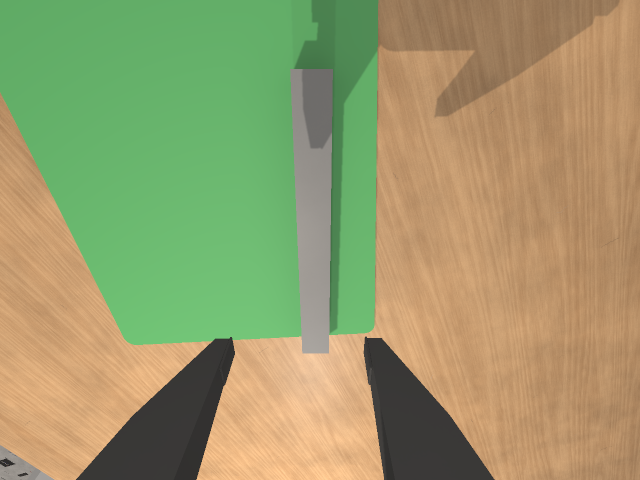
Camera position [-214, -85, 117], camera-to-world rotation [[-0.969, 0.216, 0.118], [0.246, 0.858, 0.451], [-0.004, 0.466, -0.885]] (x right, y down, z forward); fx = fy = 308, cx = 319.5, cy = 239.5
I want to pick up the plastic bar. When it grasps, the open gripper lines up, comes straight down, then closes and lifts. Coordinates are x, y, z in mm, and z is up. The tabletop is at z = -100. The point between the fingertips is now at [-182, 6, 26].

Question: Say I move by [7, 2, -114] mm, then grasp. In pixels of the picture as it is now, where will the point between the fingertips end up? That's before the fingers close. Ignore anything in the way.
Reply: [300, 230]

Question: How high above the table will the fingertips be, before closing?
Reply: 12 mm

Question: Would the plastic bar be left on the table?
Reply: No

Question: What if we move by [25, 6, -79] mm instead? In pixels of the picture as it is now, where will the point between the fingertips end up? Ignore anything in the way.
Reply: [273, 264]

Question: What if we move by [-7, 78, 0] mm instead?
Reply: [354, 448]

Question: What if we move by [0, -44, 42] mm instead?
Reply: [231, 350]

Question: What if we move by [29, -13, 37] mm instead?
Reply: [182, 428]

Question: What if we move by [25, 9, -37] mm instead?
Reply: [263, 312]

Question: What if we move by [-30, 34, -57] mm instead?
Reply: [367, 303]

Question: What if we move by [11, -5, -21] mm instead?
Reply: [276, 307]
